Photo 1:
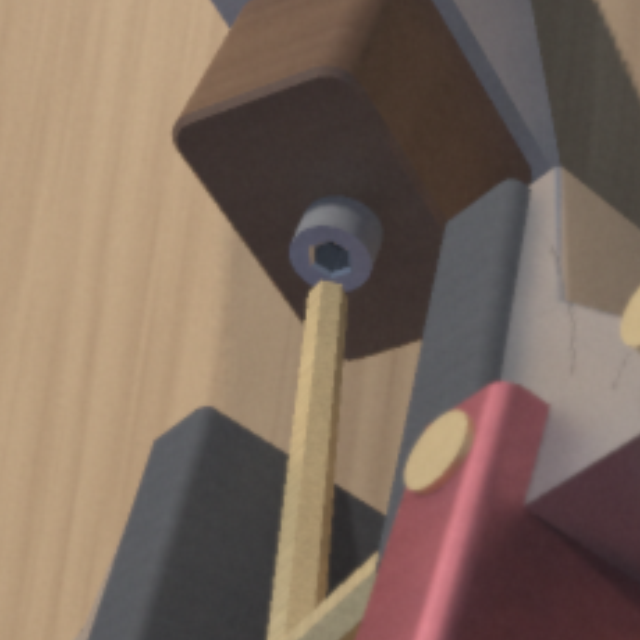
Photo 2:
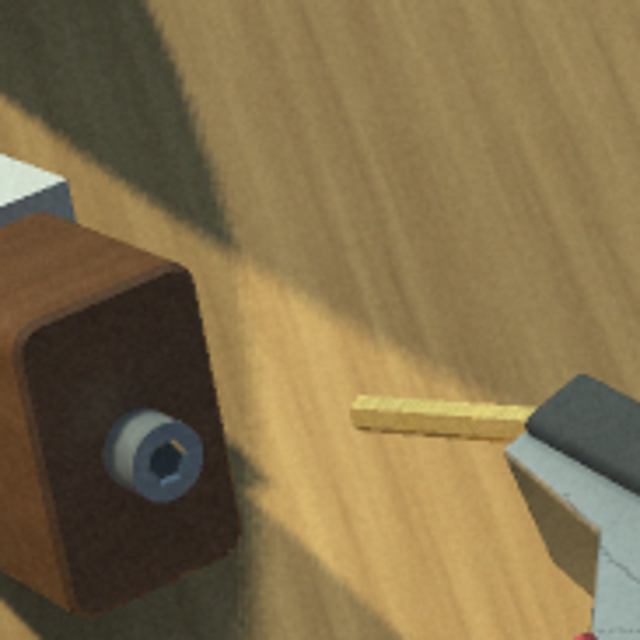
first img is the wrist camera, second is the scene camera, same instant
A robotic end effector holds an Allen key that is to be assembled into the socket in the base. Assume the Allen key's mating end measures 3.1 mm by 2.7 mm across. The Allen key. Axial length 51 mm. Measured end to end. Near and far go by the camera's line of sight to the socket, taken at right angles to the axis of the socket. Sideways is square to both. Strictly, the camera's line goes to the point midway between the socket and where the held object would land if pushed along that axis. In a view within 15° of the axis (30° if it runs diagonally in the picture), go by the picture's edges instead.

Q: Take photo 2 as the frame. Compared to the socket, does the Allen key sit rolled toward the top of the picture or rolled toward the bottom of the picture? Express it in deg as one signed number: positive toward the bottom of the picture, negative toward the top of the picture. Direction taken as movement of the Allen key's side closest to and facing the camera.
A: 18
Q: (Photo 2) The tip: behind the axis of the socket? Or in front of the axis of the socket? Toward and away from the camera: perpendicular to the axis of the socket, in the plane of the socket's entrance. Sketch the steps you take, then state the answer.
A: Photo 2: tip at (359, 413), socket at (167, 462)
Photo 1: tip at (328, 296), socket at (330, 259)
Let g be the gap along the axis, d the offset away from photo 2's camera, and s the offset downward in photo 2
s ≈ -10.7 mm
In photo 2 it looks 12.2 mm out along the axis: 0.61 g + 0.79 d + 0.02 s = 12.2
In photo 1 it looks 1.0 mm across the axis (right is positive): 0.99 d + 0.11 s = 1.0
Solving: g = 17.5 mm, d = 2.2 mm
=> Behind
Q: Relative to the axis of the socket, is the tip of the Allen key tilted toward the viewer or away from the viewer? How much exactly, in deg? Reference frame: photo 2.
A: 9 degrees toward
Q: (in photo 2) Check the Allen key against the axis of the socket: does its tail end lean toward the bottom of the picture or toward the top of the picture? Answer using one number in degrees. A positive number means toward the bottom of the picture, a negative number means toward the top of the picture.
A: -15
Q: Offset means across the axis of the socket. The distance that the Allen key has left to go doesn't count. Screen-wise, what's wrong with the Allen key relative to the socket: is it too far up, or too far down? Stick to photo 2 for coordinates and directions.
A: It's too far up on the screen.
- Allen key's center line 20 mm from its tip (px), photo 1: (316, 416)
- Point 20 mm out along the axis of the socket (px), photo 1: (270, 402)
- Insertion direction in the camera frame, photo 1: [0.05, -0.62, 0.79]
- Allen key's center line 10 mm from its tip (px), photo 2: (457, 420)
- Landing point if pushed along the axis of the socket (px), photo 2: (237, 361)
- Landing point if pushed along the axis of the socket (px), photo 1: (378, 174)
